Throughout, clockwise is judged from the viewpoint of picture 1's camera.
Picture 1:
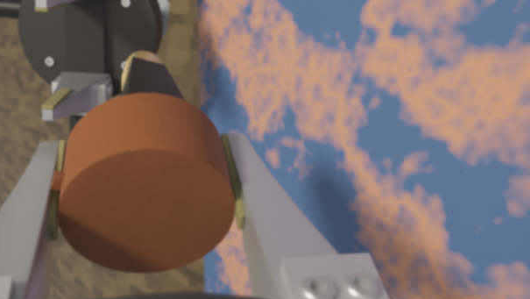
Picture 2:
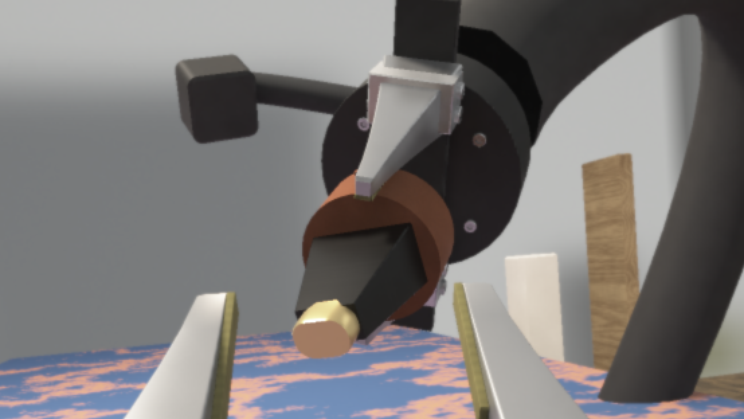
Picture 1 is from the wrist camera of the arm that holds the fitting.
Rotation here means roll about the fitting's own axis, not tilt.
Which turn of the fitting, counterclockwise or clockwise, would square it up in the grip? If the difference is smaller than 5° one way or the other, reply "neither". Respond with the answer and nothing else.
counterclockwise
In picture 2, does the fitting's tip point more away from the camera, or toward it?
toward
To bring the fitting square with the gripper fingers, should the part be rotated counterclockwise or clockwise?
counterclockwise
